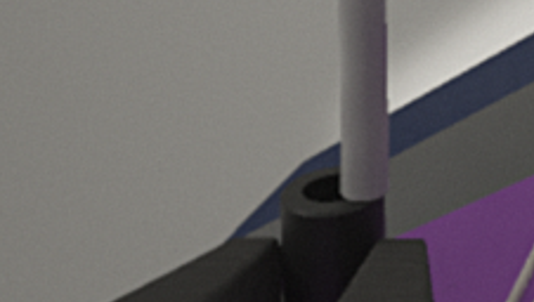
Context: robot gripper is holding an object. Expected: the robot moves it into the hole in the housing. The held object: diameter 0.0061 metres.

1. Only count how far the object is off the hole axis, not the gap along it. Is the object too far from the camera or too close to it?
Too close to the camera, by 1.9 mm.

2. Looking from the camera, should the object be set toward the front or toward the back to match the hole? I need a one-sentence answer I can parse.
It should be set toward the back.

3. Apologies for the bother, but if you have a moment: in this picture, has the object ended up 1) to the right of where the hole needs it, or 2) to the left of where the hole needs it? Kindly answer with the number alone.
1

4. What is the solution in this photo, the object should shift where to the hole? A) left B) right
A

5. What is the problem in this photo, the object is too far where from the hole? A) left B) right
B
